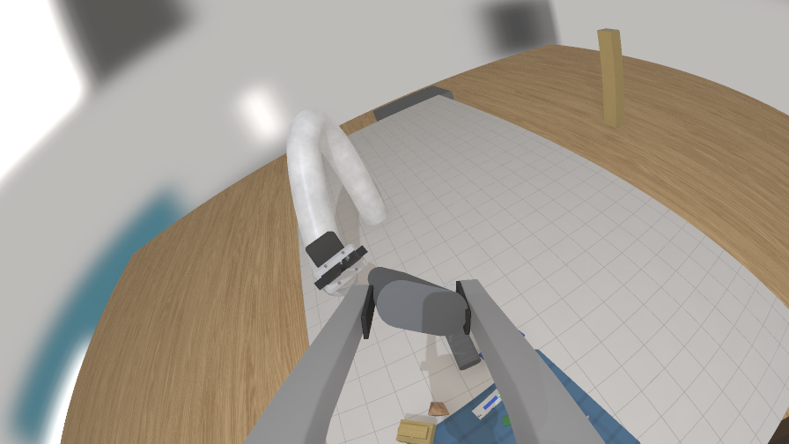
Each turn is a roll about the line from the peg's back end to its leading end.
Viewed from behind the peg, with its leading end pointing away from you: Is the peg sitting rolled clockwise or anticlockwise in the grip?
clockwise
